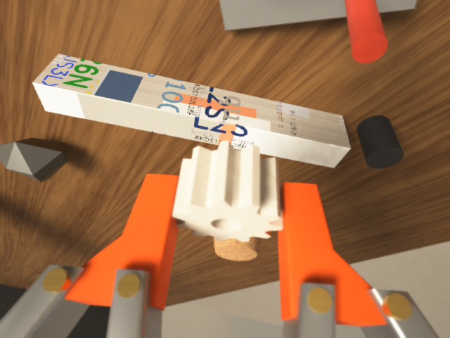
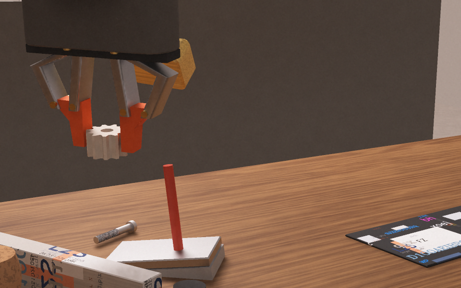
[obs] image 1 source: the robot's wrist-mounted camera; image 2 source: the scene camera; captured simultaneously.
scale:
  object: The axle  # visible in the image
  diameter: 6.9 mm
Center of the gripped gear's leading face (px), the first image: (230, 171)
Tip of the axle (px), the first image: (369, 48)
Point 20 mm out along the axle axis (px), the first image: (381, 109)
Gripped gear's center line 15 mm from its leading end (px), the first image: (227, 221)
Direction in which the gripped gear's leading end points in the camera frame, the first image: [0.07, -0.84, 0.53]
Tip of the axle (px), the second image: (167, 165)
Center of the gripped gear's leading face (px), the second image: (108, 153)
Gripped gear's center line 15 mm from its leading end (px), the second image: (107, 131)
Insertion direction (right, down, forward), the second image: [0.11, 0.98, 0.19]
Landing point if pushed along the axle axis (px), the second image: (111, 177)
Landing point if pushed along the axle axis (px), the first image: (240, 131)

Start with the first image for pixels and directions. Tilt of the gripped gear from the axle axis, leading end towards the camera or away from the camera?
Towards

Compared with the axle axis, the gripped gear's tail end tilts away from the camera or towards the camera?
Away

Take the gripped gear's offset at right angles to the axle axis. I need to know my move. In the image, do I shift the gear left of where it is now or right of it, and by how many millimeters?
Right of it, 30.4 mm

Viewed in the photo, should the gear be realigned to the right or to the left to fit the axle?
Right

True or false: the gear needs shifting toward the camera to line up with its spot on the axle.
True

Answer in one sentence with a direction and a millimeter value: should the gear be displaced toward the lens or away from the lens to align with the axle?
It should be displaced 27.2 mm toward the lens.

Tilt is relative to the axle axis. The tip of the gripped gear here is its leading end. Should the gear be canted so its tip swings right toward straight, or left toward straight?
Right
